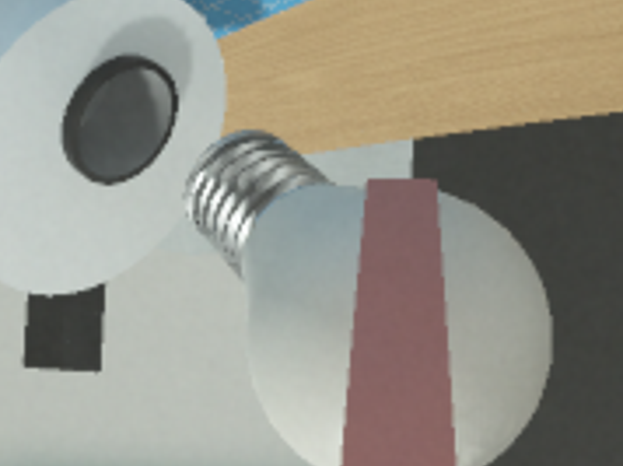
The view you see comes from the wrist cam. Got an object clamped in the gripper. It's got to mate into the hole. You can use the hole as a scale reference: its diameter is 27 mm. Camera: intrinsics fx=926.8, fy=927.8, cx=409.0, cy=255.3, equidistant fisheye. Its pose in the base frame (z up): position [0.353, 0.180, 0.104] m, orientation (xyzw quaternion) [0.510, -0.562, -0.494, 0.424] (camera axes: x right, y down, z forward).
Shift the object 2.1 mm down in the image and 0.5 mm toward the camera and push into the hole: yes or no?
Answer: No. Swing the object's back end 8 deg up in the image and 12 deg away from the camera, pivoting on its leading end. Then make that move, and slide it straight in.
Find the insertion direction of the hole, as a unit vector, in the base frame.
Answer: [-0.27, 0.82, -0.50]
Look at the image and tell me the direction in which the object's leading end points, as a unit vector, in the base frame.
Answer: [-0.46, 0.67, -0.58]
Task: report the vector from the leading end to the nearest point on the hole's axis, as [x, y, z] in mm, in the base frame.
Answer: [0.5, 1.2, 1.7]
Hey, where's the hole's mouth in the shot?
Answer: (126, 123)
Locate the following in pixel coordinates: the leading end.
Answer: (237, 182)
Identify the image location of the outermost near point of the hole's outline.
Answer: (90, 101)
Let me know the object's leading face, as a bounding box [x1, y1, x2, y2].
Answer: [186, 130, 286, 231]
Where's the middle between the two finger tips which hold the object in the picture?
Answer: (399, 310)
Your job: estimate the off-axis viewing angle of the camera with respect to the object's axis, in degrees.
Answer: 41 deg
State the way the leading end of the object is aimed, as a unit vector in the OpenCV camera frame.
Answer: [-0.60, -0.51, 0.62]
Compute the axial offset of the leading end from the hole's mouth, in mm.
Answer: 36.6 mm
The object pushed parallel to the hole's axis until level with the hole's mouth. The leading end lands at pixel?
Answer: (132, 116)
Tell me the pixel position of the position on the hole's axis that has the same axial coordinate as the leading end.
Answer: (230, 190)
